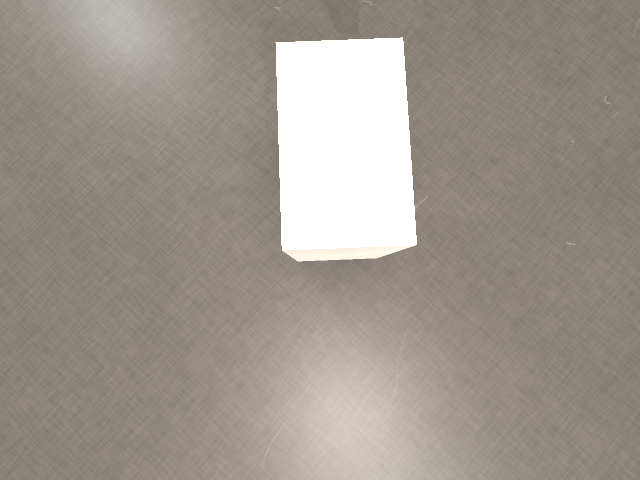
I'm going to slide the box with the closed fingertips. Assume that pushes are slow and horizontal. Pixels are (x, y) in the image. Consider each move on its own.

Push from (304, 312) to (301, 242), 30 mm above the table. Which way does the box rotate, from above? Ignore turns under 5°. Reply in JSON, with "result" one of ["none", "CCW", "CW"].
{"result": "CW"}

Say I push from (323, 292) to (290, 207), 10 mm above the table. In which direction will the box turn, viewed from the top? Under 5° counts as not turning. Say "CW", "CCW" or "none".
CW
